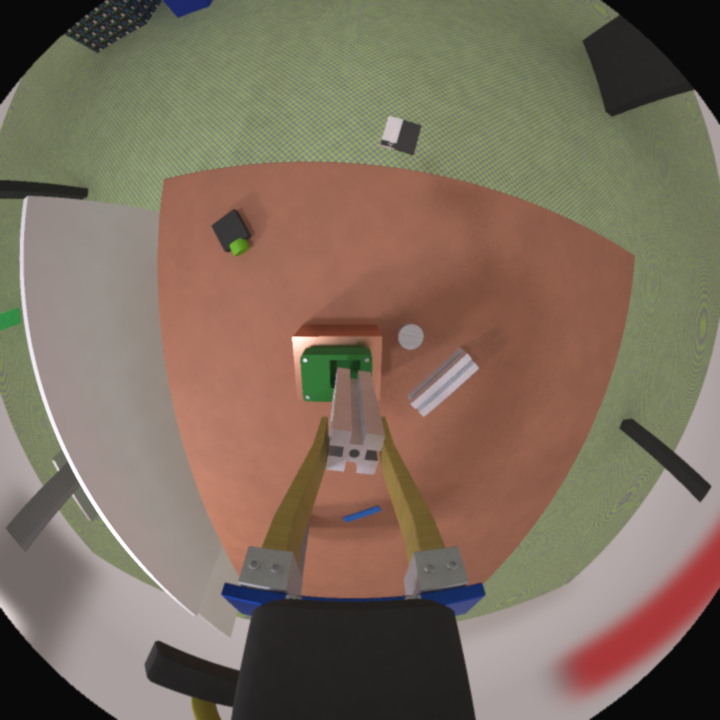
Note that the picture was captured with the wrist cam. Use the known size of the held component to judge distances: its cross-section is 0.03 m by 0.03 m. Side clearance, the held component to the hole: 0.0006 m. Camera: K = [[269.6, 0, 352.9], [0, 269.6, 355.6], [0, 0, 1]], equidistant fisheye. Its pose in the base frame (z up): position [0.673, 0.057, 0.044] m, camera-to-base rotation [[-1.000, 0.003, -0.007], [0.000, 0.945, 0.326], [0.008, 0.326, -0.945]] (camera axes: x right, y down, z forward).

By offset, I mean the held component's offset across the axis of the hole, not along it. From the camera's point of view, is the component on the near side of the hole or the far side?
The near side.

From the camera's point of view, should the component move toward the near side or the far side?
Toward the far side.

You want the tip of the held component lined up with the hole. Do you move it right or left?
left

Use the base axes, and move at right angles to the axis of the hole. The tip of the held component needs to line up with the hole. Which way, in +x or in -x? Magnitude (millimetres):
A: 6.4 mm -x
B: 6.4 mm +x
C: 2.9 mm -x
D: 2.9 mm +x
B

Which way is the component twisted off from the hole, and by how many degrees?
Clockwise, 9.6°

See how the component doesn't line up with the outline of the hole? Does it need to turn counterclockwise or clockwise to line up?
counterclockwise

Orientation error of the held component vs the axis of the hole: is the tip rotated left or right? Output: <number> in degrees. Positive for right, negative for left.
-0.8

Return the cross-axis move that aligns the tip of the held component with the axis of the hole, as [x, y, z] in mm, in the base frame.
[6.4, 2.1, 0.0]

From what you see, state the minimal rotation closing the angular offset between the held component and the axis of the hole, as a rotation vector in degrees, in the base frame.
[-2, 1, 0]

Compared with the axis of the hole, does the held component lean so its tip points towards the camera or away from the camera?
away

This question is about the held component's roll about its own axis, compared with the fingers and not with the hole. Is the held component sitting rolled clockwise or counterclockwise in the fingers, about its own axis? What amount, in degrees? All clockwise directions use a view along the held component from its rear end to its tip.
9.6° clockwise

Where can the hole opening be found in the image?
(345, 374)

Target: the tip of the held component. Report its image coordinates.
(351, 384)

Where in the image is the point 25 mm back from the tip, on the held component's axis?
(351, 396)

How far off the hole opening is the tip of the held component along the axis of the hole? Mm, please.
Hard to tell from this far: roughly 25 to 54 mm. A closer look would help.

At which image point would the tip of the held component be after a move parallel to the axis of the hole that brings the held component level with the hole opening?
(351, 372)
